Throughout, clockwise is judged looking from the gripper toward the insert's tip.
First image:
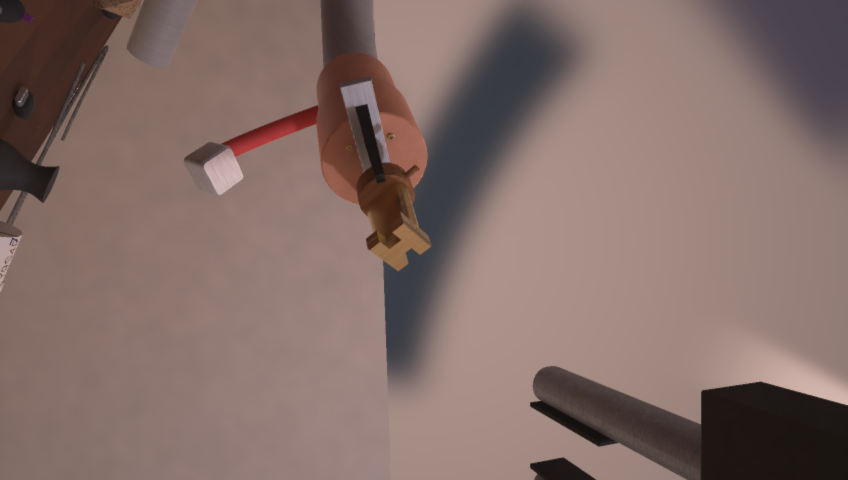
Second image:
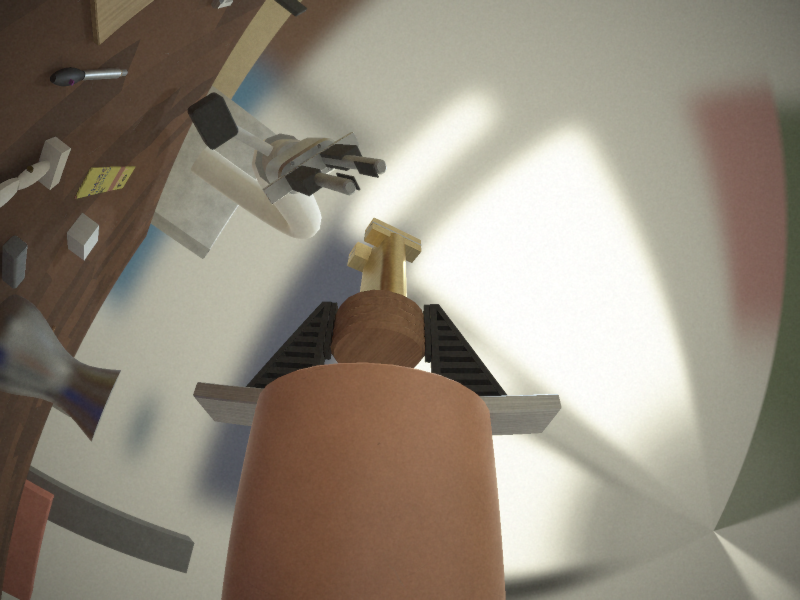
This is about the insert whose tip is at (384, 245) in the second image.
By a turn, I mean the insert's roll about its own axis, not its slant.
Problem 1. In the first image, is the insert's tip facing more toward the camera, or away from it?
Toward
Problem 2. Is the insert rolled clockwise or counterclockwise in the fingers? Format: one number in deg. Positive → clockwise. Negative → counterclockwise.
30
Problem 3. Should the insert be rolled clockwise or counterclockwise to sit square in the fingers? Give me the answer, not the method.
Counterclockwise
